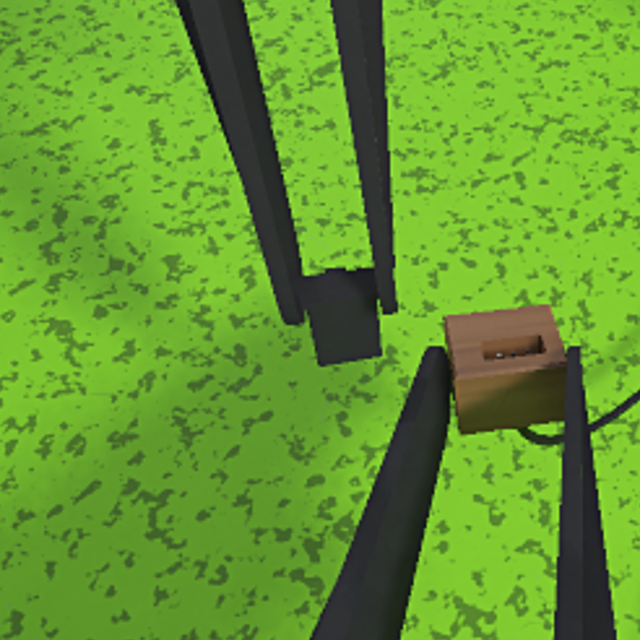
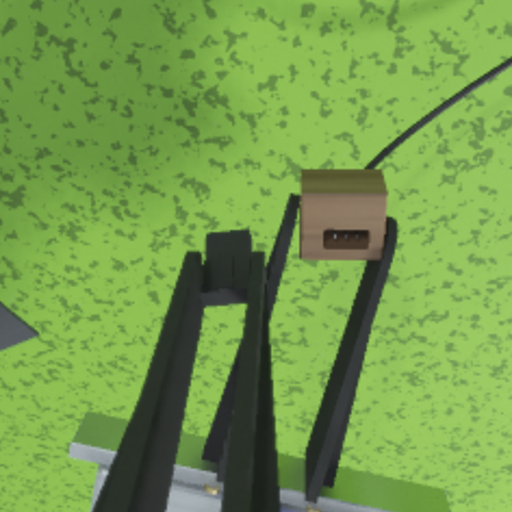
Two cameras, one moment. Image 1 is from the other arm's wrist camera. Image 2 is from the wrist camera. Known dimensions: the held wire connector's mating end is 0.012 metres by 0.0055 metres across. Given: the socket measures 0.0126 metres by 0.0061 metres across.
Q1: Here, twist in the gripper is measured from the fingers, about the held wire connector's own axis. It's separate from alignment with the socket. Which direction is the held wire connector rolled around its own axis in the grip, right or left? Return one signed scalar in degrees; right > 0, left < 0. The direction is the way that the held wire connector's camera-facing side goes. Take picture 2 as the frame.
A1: -6
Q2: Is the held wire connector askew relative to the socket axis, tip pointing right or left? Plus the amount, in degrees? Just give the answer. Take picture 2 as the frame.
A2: 4° left
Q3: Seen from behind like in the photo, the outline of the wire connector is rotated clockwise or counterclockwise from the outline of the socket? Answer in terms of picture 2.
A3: counterclockwise
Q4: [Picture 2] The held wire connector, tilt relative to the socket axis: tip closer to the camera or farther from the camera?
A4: Closer
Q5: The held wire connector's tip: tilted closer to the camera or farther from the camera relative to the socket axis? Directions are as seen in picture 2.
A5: Closer
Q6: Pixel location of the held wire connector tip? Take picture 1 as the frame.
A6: x=348, y=350
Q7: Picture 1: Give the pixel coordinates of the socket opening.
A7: x=513, y=347
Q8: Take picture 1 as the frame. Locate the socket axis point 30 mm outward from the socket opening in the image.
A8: x=509, y=216
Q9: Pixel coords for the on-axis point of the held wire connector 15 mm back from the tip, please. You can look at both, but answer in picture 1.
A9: x=341, y=305
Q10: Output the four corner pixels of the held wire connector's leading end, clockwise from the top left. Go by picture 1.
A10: x=314, y=344, x=377, y=334, x=382, y=357, x=318, y=368
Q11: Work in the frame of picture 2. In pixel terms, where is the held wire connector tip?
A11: x=229, y=237
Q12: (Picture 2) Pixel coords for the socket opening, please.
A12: x=346, y=239
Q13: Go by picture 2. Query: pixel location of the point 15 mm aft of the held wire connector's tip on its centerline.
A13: x=228, y=279
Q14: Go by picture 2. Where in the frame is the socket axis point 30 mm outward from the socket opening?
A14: x=353, y=301
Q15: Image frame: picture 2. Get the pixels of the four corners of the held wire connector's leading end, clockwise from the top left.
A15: x=205, y=232, x=249, y=227, x=252, y=241, x=209, y=246
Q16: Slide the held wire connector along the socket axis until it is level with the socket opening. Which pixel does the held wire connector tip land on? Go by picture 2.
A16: x=230, y=232
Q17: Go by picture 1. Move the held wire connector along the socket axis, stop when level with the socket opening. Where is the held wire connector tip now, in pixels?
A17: x=350, y=360
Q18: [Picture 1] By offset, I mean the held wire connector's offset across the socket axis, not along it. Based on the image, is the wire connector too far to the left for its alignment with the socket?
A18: Yes
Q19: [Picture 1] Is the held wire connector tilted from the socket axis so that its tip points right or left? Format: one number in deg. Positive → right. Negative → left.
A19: -4
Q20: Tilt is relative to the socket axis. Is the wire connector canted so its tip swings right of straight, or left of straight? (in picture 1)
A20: Left
